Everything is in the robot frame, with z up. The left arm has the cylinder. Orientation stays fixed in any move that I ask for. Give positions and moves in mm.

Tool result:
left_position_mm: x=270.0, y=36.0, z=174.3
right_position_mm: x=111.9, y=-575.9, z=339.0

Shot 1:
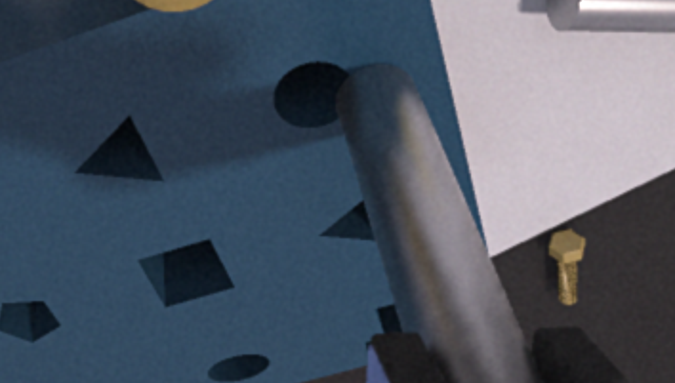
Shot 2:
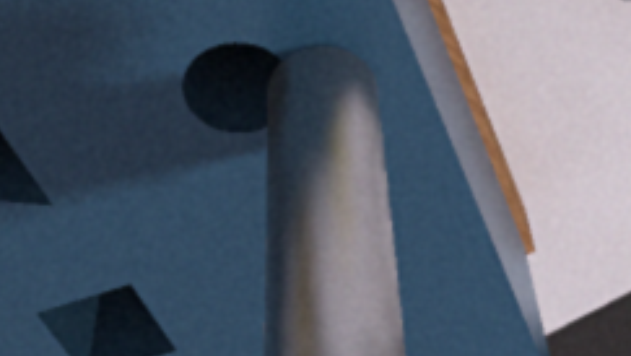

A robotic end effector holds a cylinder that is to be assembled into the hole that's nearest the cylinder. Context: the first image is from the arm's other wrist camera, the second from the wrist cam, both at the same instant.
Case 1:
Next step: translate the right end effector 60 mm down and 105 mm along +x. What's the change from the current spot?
x=105.0, y=0.0, z=-60.0
